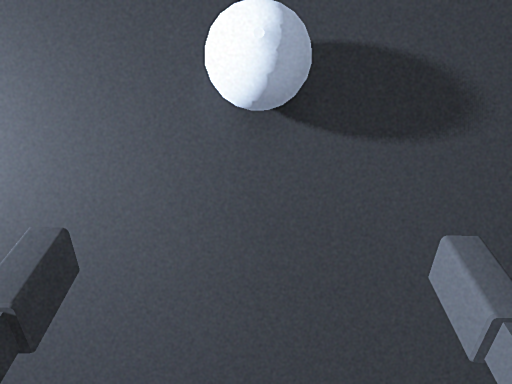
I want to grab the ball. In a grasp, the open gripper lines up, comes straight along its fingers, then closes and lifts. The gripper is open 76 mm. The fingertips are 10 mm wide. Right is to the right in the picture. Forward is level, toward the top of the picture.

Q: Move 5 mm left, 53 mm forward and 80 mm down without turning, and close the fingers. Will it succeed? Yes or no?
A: No
